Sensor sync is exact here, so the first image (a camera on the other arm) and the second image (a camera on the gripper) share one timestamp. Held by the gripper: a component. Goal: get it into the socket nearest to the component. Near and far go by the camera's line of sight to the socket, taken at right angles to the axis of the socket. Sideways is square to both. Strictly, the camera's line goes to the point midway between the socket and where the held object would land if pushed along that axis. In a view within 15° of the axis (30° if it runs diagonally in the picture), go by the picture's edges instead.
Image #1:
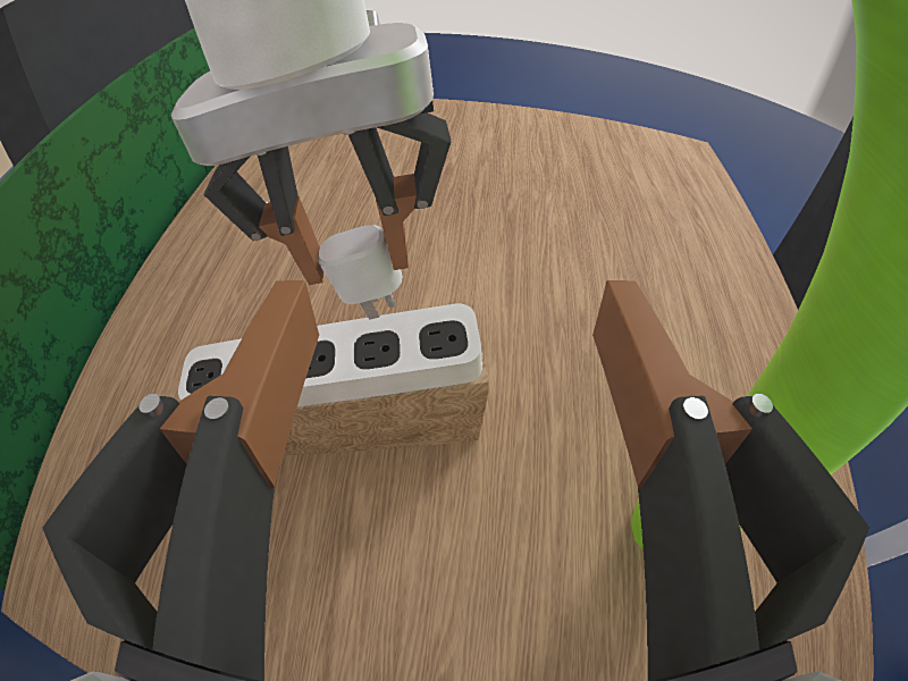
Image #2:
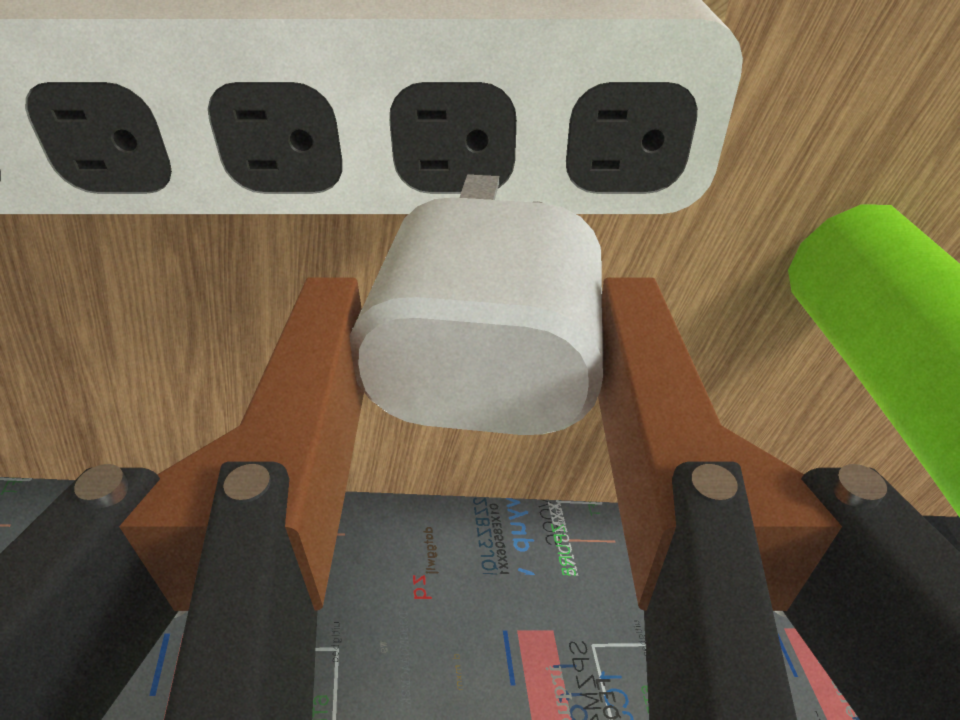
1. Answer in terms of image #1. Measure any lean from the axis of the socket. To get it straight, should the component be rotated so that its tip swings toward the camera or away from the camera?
Away from the camera
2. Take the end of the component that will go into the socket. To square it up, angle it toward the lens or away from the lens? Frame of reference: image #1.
Away from the lens
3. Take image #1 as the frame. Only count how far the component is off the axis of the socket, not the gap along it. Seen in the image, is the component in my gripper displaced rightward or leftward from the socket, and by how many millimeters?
Rightward, 12.5 mm
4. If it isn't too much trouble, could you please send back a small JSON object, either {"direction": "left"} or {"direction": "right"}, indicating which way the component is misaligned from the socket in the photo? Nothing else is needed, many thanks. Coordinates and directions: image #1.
{"direction": "right"}
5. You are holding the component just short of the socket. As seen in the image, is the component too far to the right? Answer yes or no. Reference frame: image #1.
Yes
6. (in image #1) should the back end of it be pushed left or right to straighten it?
right
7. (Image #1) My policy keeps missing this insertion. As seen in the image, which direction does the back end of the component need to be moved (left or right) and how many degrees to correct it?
Right, 6.8 degrees
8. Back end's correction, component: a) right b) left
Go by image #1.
a
